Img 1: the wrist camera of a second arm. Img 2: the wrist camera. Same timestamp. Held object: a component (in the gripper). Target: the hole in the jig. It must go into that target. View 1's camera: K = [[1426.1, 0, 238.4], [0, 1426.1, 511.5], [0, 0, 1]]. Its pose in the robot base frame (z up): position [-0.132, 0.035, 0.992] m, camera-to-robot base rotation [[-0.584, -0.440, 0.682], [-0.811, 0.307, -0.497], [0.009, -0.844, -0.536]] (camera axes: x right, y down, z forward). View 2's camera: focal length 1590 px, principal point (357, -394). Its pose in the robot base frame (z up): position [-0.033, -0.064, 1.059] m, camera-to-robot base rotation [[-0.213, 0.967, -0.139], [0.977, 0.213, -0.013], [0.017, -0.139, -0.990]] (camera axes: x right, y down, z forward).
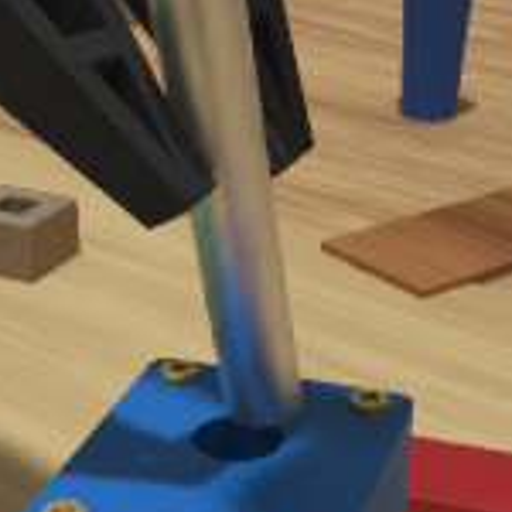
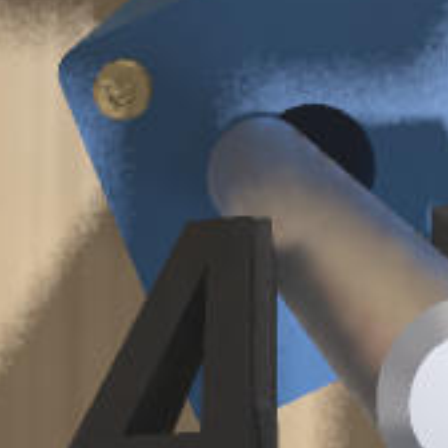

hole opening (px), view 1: (237, 438)
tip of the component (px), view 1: (265, 411)
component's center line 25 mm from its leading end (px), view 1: (238, 247)
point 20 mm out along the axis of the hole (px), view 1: (239, 294)
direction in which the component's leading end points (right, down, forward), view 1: [0.14, 0.73, 0.67]
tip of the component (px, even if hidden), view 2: (257, 169)
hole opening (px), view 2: (313, 167)
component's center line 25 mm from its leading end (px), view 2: (317, 233)
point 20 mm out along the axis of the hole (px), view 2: (310, 218)
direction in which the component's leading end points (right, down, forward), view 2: [-0.25, 0.14, 0.96]
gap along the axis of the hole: 2 mm
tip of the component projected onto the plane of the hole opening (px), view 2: (258, 165)
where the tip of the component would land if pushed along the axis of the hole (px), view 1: (265, 424)
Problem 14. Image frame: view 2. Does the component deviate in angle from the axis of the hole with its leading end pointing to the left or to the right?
left
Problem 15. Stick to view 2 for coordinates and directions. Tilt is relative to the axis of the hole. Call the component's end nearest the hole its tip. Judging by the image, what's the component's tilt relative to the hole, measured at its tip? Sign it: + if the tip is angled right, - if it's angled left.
-13°
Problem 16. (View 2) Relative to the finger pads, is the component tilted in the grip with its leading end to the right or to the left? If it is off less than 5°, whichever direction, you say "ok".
left
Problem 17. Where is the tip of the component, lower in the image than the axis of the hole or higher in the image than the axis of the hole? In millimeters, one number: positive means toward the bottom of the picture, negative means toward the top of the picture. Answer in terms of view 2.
0
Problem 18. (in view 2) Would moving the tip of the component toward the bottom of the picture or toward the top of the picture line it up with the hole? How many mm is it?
0 mm
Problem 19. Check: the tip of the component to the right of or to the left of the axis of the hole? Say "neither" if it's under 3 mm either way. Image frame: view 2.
left
